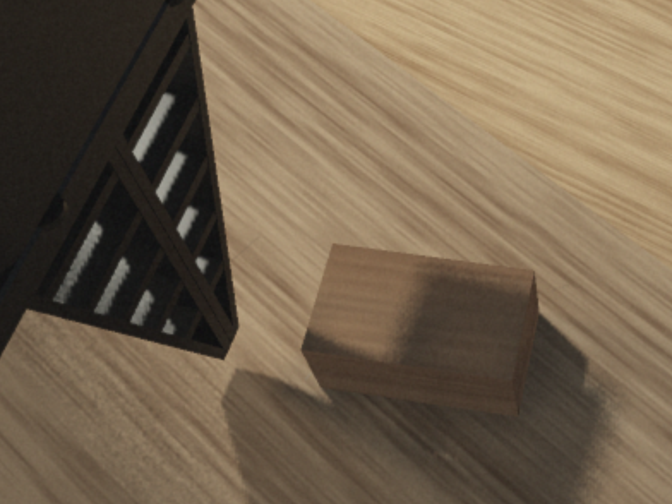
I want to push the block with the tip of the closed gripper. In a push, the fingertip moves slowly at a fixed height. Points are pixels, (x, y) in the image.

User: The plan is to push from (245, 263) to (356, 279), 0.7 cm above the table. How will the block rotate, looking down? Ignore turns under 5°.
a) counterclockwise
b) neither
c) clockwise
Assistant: c

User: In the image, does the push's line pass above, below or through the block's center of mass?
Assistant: Above it

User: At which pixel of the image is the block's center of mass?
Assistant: (425, 330)

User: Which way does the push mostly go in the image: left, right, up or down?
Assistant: right
